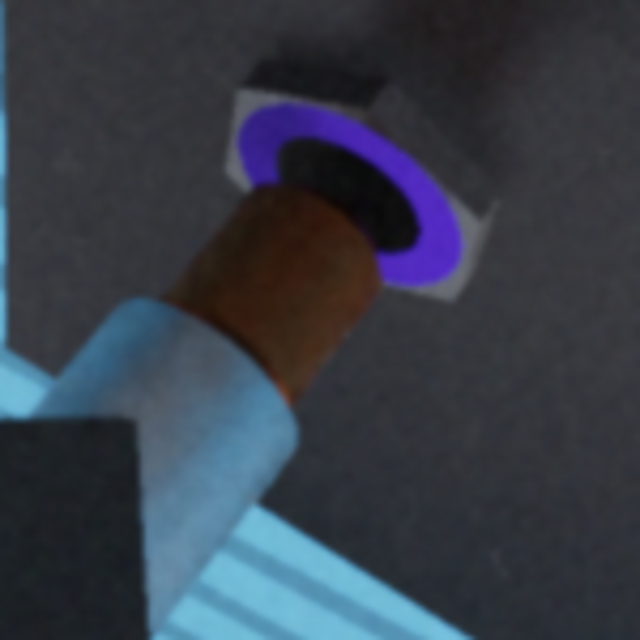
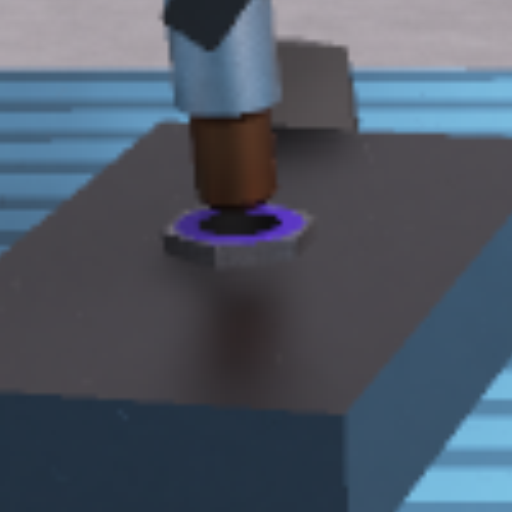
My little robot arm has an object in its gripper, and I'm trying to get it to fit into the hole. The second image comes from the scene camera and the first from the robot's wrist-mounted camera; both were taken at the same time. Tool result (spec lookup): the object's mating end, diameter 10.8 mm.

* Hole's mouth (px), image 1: (347, 196)
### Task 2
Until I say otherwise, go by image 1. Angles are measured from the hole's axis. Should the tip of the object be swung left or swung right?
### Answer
It should be swung left.
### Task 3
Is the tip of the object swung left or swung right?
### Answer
It's swung right.
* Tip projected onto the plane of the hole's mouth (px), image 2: (239, 224)
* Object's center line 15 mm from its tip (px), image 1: (194, 391)
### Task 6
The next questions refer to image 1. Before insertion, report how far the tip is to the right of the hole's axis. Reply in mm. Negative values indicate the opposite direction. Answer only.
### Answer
0.0
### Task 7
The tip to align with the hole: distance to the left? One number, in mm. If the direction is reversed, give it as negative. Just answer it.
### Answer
0.0
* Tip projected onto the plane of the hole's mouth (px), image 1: (347, 196)
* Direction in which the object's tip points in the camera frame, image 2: [0.09, 0.98, 0.17]
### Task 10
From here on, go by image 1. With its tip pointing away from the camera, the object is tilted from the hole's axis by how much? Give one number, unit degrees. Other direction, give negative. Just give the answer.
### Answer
-1
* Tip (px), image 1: (326, 225)
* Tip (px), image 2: (238, 204)
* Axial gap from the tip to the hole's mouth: 2.7 mm
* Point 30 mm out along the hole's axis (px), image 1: (97, 558)
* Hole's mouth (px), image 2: (239, 224)
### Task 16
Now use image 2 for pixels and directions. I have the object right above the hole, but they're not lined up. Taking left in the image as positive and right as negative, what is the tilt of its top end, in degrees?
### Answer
4°
